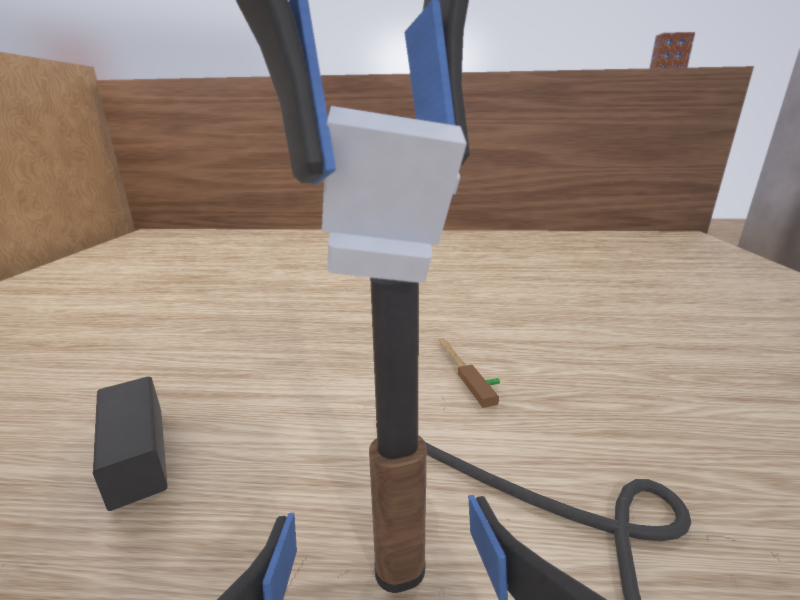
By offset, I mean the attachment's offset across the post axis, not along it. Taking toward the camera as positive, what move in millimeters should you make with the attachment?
-2.2 mm

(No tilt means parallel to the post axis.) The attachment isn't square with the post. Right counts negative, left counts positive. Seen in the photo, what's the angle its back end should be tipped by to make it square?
9°

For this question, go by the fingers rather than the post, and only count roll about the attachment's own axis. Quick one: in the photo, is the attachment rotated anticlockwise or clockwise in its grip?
It's rotated clockwise in its grip.

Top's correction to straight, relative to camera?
20° away from the camera.

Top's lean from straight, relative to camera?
20° toward the camera.

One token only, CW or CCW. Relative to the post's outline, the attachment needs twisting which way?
CCW

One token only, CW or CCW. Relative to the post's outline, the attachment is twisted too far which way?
CW

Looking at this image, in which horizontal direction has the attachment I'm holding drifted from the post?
To the left.

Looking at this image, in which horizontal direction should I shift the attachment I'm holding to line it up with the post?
To the right.

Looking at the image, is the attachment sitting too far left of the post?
Yes
